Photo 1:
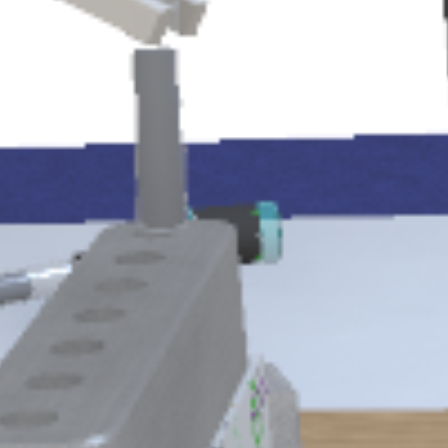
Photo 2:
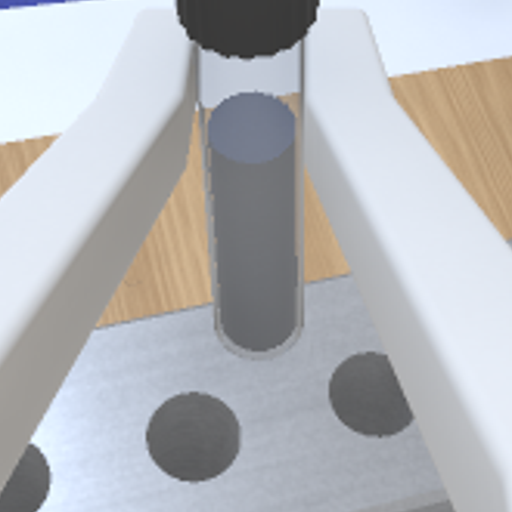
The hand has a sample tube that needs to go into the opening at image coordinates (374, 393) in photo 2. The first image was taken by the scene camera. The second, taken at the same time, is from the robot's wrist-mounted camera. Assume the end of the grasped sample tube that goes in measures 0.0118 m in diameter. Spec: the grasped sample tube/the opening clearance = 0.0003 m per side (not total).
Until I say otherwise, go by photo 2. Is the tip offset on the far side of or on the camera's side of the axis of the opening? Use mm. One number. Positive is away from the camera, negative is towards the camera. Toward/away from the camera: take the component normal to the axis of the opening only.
1
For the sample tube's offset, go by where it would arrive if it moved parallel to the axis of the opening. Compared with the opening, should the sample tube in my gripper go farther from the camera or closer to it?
It should go closer to the camera.
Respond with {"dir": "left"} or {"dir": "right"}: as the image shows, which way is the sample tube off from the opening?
{"dir": "left"}
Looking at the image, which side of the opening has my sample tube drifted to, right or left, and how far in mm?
Left, 17 mm
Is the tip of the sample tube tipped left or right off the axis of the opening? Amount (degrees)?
5° right
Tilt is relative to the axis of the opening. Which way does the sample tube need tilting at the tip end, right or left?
Left
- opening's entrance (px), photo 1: (120,285)
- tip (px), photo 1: (163,228)
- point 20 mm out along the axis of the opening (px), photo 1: (112,202)
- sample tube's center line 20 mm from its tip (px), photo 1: (159,144)
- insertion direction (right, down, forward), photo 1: [0.12, 0.98, 0.16]
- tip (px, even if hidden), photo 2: (259,323)
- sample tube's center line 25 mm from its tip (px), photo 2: (255,215)
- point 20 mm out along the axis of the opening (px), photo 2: (394,316)
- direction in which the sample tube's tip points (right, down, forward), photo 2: [0.00, 0.72, 0.69]
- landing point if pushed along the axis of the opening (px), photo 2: (253,360)
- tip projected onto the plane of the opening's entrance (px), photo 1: (167,268)
